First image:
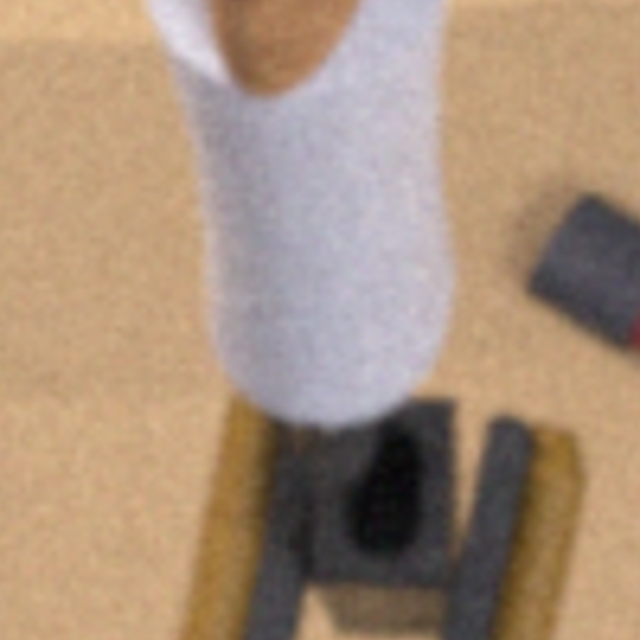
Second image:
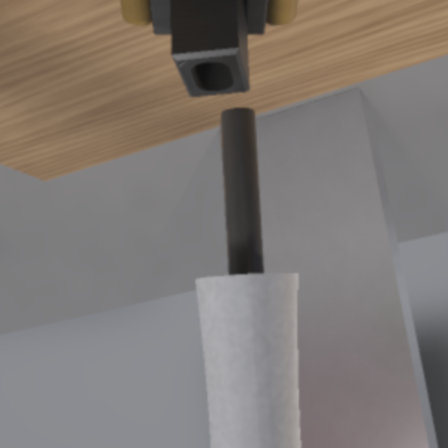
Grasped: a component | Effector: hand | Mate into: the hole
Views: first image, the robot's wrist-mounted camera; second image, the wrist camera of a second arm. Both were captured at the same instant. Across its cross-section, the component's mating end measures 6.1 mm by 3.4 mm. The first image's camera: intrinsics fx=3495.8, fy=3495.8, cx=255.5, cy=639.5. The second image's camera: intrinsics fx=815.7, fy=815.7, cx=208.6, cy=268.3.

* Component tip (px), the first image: (341, 423)
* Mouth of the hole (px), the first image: (383, 489)
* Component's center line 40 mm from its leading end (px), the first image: (308, 50)
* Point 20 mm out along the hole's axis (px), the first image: (367, 422)
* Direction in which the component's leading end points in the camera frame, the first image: [0.05, 0.27, 0.96]
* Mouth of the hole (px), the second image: (212, 77)
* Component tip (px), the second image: (237, 114)
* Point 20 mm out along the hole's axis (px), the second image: (219, 277)
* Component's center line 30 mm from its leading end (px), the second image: (253, 418)
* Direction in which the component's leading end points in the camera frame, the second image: [-0.05, -1.00, 0.05]
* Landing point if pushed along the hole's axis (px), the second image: (236, 86)
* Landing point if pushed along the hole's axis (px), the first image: (344, 433)

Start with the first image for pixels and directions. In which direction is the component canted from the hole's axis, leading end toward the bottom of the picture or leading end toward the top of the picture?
Down

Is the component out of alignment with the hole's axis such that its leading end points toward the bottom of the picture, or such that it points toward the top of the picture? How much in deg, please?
Down, 10 degrees

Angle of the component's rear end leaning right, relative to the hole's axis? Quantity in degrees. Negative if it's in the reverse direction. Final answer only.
1

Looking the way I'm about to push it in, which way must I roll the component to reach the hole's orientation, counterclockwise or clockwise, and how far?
Counterclockwise, 10°.

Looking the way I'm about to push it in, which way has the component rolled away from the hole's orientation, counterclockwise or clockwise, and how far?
Clockwise, 10°.

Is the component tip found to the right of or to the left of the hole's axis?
Left

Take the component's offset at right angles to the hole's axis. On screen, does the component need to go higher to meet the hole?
No

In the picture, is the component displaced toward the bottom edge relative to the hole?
No

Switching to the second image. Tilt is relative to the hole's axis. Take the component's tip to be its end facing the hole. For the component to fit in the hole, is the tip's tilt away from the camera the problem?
No

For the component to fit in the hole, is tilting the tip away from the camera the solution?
Yes

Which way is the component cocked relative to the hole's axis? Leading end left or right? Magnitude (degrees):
Left, 1 degree

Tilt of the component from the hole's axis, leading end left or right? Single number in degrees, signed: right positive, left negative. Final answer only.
-1
